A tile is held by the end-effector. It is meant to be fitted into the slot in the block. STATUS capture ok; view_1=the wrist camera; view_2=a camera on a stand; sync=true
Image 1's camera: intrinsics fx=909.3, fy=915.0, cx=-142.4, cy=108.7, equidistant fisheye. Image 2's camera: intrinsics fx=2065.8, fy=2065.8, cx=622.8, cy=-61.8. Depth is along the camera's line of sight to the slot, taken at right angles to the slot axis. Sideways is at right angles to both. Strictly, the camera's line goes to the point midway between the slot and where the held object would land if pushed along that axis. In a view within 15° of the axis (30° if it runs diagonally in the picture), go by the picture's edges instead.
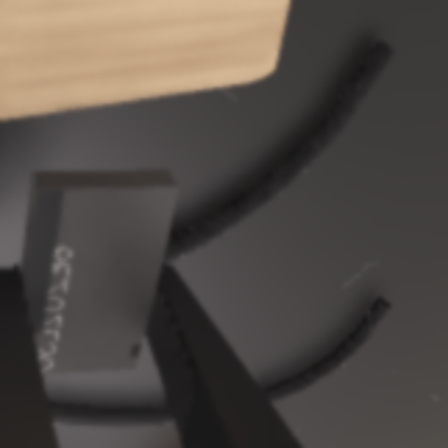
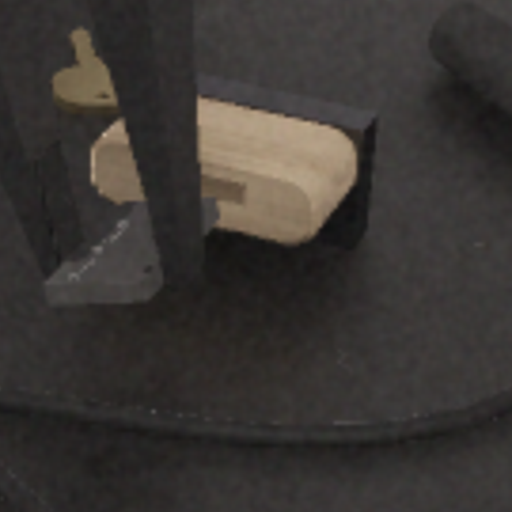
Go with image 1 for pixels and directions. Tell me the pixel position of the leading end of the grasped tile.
(106, 178)
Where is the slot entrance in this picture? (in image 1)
(111, 79)
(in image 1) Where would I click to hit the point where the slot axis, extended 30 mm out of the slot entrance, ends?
(86, 231)
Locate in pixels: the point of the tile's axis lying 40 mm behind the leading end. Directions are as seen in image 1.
(74, 352)
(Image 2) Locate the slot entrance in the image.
(198, 184)
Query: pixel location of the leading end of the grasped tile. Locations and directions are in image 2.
(172, 209)
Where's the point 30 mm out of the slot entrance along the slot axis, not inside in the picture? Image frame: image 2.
(147, 238)
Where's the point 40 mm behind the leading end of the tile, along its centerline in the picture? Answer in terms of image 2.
(100, 287)
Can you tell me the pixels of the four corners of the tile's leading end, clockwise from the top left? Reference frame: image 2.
(123, 201), (216, 196), (220, 217), (128, 221)
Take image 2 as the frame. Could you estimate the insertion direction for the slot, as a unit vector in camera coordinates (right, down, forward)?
[0.22, -0.33, 0.92]
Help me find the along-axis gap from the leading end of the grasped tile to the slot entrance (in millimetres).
17.7 mm
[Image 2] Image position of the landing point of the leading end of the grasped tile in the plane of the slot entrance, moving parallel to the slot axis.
(201, 178)
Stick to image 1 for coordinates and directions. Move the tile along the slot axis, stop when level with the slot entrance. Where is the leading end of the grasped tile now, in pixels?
(122, 84)
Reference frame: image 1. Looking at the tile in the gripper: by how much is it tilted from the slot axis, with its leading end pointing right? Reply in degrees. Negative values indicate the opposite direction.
-1
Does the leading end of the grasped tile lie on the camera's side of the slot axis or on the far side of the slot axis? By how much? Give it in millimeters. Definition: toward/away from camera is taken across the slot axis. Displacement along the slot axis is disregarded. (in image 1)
camera's side, 1.2 mm
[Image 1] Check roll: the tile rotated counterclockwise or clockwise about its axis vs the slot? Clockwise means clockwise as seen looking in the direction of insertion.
counterclockwise
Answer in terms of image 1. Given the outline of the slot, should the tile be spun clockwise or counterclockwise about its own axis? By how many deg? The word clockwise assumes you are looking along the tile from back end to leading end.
clockwise, 16 degrees
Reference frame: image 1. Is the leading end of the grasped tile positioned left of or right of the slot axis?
right
